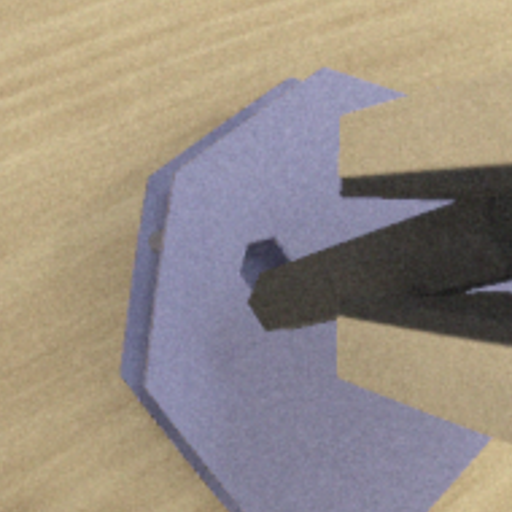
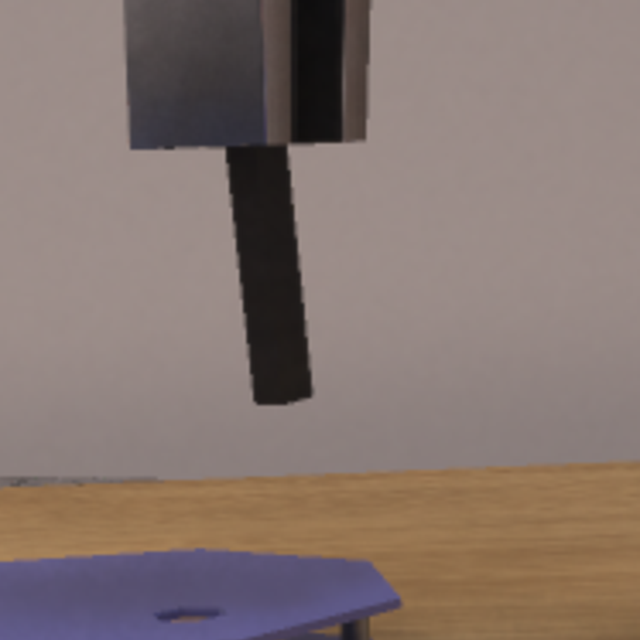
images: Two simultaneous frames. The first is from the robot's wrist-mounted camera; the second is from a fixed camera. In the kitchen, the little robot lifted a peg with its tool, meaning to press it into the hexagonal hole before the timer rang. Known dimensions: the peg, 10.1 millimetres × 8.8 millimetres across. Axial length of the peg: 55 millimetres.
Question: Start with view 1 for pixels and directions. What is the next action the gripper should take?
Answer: Tilt the peg's rear end 11° down in the image and 4° away from the camera, pivoting on its tip. Twist it 13° counterclockwise, as seen from its rear end. Move the peg 0.0057 m up in the image and 0.0158 m away from the camera. Then guide it straight in.
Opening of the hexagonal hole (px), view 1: (266, 266)
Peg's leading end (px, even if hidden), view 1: (276, 301)
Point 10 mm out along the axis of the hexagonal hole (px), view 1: (292, 268)
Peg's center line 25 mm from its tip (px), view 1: (361, 276)
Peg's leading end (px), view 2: (283, 397)
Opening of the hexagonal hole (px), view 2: (189, 614)
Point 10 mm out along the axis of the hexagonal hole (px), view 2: (186, 551)
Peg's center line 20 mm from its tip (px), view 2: (269, 267)
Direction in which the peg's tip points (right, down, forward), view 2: [0.16, 0.91, 0.37]
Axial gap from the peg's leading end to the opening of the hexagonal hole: 0.0336 m
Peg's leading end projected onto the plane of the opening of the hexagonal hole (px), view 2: (293, 614)
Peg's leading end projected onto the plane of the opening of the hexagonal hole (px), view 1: (189, 289)
